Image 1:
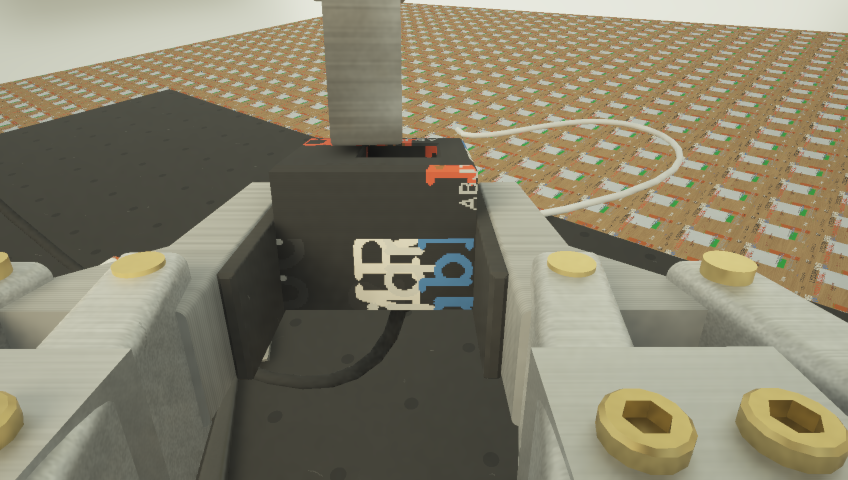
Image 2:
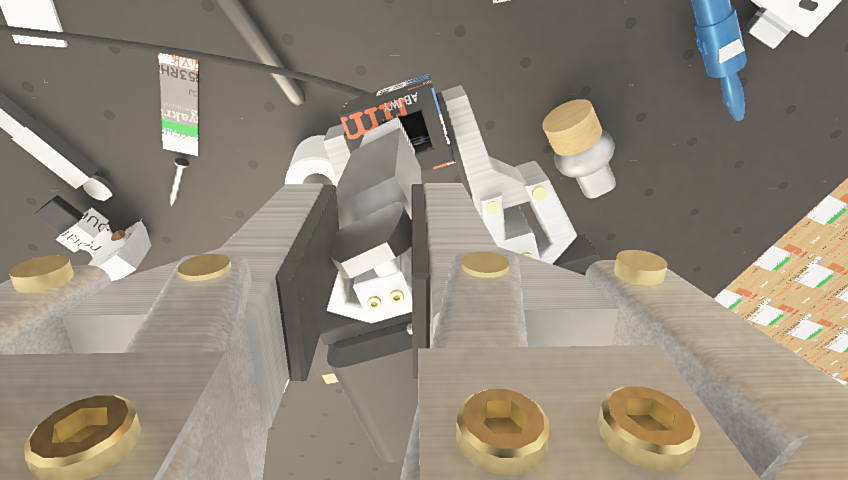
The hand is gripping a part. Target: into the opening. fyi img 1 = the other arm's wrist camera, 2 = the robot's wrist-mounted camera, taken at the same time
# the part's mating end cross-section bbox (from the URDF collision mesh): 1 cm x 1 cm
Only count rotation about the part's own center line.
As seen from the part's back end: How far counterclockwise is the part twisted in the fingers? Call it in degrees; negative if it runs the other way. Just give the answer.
26

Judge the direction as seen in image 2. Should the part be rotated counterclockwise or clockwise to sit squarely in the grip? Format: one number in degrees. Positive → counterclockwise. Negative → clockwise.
-26
